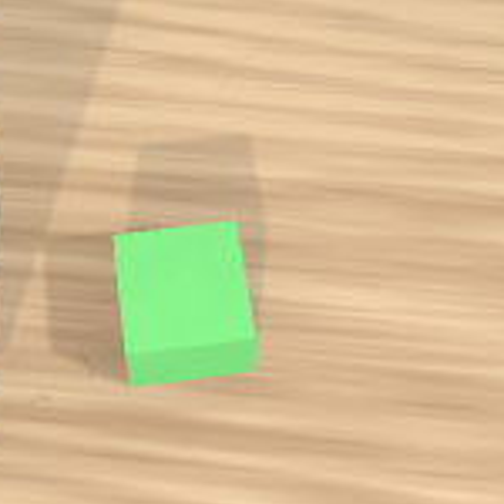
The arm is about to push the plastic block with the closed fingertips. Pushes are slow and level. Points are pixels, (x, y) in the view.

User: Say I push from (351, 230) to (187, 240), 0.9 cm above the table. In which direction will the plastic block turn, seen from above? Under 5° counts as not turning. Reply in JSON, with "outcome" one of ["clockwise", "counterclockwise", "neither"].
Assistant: {"outcome": "counterclockwise"}
